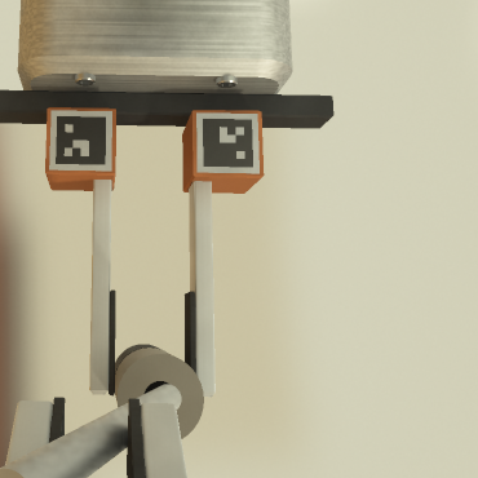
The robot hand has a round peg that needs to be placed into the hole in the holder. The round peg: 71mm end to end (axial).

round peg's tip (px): [167, 398]
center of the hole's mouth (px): [160, 398]
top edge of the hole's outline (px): [160, 380]
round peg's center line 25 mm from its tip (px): [135, 418]
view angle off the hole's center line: 8 deg
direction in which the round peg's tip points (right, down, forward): [0.28, 0.19, 0.94]
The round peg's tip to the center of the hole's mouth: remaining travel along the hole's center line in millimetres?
Unclear when looking along the axis: roughly 3 to 19 mm. A side view would settle it.
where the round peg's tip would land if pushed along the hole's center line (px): [159, 389]
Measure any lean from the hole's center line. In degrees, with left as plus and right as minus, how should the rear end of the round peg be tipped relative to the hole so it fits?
-16°
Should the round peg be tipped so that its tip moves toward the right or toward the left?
Its tip should move toward the left.
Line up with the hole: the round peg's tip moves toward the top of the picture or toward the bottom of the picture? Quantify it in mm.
2 mm down
